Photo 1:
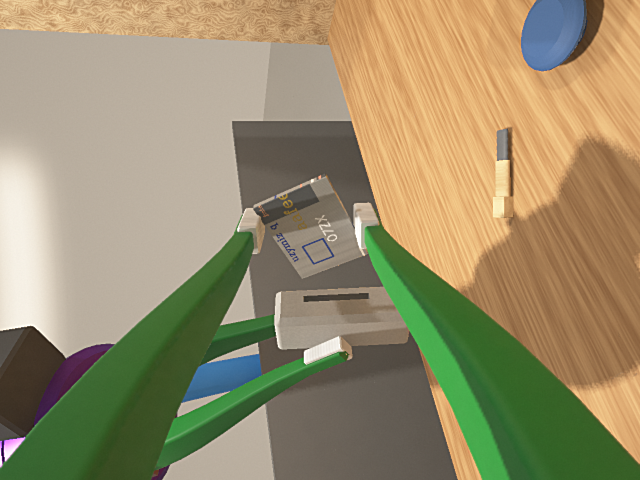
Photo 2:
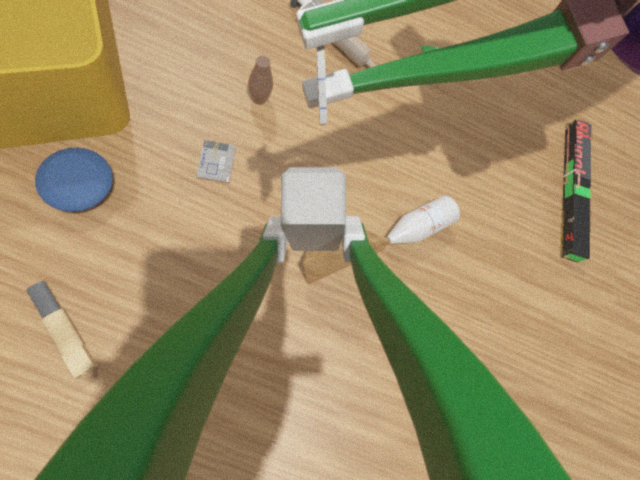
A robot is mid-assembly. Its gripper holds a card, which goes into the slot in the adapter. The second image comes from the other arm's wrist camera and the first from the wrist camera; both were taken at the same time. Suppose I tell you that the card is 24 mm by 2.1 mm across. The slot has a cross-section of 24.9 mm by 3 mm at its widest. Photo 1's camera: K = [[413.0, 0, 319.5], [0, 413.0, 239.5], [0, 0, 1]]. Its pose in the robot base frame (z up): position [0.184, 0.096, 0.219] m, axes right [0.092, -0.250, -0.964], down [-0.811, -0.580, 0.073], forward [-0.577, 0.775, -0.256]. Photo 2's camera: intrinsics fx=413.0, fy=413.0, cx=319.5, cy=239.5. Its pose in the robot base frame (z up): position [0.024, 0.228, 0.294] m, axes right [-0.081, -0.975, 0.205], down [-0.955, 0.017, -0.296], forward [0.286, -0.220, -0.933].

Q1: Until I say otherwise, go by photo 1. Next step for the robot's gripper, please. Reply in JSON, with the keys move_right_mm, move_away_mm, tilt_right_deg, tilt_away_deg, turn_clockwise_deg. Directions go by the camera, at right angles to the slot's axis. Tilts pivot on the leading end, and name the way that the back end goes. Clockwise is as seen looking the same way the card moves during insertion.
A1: {"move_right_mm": 0.6, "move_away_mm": 5.0, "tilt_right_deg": 24, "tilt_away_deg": -1, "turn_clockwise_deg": 0}

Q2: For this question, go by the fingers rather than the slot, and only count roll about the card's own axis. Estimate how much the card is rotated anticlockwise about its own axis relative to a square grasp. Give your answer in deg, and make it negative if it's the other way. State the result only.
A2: -1
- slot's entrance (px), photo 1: (336, 297)
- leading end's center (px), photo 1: (334, 264)
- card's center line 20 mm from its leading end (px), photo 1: (307, 221)
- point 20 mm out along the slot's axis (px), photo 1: (336, 258)
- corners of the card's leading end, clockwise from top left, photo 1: (302, 275), (367, 250), (368, 254), (302, 279)
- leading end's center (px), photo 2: (323, 124)
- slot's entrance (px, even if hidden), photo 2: (307, 189)
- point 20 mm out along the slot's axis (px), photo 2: (308, 130)
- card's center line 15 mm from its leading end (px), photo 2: (321, 75)
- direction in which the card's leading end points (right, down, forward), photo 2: [0.04, 0.97, 0.25]
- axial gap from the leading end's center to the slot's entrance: 22 mm
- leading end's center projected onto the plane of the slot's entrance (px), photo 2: (323, 188)
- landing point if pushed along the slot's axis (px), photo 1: (334, 307)

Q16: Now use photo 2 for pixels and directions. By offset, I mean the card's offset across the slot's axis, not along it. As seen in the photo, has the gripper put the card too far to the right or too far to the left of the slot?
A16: It has put it too far to the right.

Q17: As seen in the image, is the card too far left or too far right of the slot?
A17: Too far right
